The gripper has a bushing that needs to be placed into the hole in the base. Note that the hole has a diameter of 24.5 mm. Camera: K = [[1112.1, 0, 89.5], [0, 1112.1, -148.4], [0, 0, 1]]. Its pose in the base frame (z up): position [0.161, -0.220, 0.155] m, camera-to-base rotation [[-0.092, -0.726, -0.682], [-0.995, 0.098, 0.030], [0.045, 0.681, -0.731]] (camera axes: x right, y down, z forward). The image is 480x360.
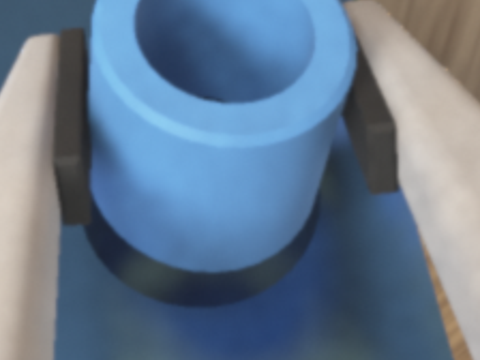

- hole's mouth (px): [197, 189]
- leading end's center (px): [201, 162]
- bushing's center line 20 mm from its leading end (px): [222, 38]
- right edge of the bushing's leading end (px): [314, 161]
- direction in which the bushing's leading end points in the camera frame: [-0.02, 0.73, 0.68]
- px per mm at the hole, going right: 9.9
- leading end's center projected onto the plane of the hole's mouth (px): [203, 182]
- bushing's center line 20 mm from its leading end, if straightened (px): [189, 39]
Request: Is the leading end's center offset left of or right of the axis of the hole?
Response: right
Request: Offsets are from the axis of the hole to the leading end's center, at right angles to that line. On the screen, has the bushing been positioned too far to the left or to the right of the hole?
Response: It has been positioned too far to the right.
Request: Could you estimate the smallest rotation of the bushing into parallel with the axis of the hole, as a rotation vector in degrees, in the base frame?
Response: [0, 0, 8]
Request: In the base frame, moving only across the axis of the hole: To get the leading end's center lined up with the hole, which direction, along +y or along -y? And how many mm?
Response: +y, 0.6 mm
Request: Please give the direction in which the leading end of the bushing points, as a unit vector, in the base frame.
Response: [-0.99, 0.12, 0.00]
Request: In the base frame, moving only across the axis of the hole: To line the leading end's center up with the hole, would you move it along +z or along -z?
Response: +z
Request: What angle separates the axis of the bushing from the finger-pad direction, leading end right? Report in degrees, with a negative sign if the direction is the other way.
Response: -8
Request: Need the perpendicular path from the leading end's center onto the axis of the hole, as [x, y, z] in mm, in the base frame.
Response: [0.0, 0.6, 0.6]
